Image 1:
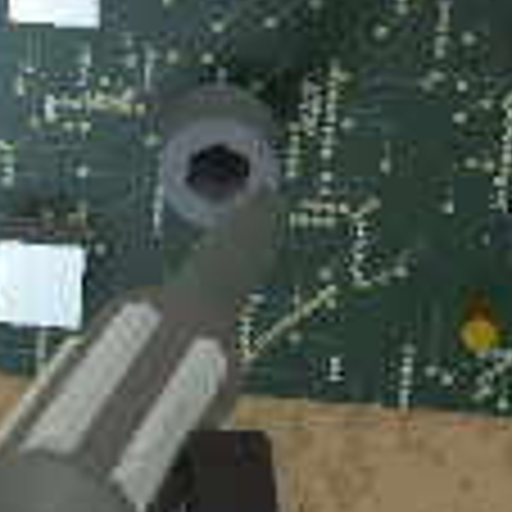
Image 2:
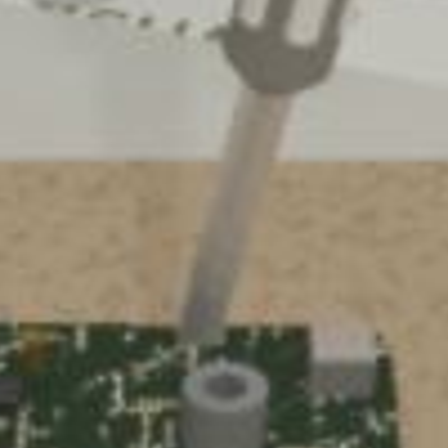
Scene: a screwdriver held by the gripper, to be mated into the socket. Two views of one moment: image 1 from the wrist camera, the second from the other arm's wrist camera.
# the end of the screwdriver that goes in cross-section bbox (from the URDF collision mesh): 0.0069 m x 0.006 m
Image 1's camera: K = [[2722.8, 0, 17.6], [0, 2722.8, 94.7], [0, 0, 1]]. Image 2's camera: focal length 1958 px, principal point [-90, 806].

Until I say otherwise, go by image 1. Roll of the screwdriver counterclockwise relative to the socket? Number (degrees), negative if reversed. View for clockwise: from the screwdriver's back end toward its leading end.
1
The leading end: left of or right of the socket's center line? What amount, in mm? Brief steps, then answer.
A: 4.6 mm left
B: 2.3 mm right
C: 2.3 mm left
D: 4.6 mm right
Leading end at [260, 213], socket at [217, 174]
Gap along the axis ≈ 9.3 mm
Pushed straight in, it lands at [262, 174]
Its miss has a component of 44.9 px right
Scale that way ≈ 9.79 px/mm
Offset = 44.9 / 9.79 = 4.6 mm
So: D
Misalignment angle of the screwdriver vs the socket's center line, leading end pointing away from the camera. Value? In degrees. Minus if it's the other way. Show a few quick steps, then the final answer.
Leading end at [260, 213]
50 mm back along its center line: [150, 384]
If it were straight, that would be at [245, 475]
The difference has a component of 75.1 px towards the camera
At about 10.57 px/mm, that's 75.1 / 10.57 = 7.1 mm
Its back end leans asin(7.1 / 50) = 8° that way, so its leading end points away from the camera
So: 8
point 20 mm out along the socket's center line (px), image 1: [209, 261]
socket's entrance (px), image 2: [225, 386]
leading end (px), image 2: [197, 333]
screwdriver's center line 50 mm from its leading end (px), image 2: [287, 22]
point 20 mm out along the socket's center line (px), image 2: [234, 265]
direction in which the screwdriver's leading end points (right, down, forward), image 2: [-0.10, 0.56, 0.82]
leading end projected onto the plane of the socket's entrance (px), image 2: [193, 387]
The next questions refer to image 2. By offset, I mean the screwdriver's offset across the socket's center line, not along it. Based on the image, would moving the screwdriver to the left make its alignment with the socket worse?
Yes
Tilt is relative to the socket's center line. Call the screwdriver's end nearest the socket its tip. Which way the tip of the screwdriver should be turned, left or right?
It should be turned to the right.
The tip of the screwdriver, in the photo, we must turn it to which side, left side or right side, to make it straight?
right
